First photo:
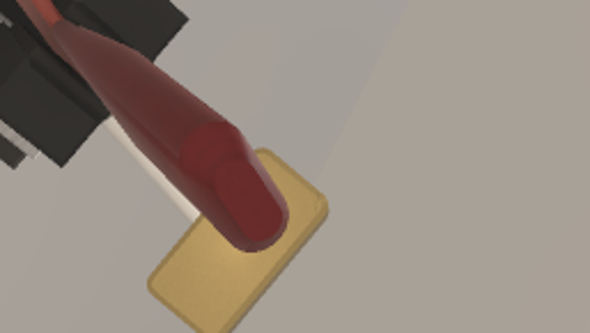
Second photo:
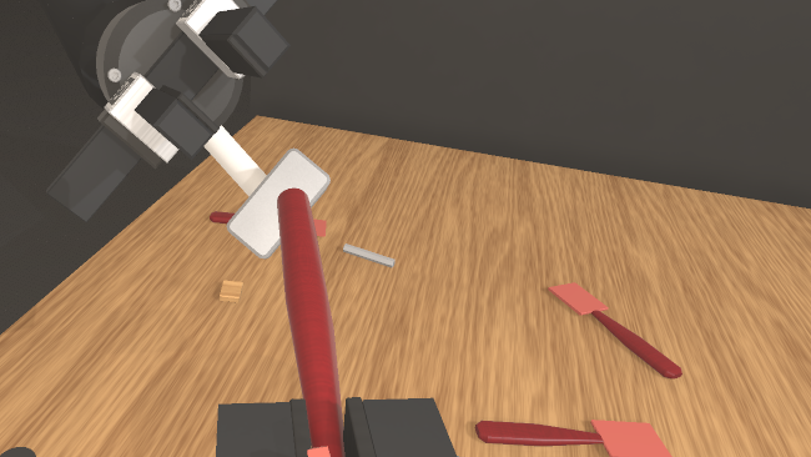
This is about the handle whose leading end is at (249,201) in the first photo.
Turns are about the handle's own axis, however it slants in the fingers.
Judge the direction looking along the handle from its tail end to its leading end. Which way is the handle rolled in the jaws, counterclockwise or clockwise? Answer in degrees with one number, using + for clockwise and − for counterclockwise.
-13
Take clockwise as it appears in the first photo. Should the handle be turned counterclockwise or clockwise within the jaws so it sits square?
Counterclockwise
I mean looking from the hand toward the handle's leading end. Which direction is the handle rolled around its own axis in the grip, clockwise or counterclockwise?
Counterclockwise
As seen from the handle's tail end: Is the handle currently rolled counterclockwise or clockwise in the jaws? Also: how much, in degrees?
Counterclockwise, 13°
